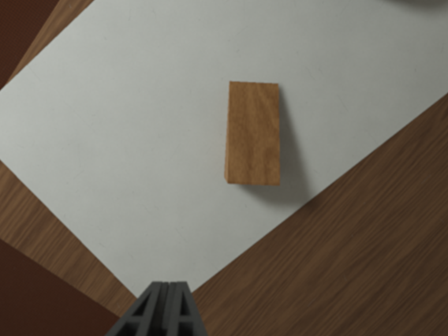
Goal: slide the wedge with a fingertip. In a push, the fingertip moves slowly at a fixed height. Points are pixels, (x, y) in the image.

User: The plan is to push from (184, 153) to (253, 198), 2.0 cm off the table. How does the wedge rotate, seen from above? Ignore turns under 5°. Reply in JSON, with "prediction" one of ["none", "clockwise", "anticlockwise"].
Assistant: {"prediction": "anticlockwise"}
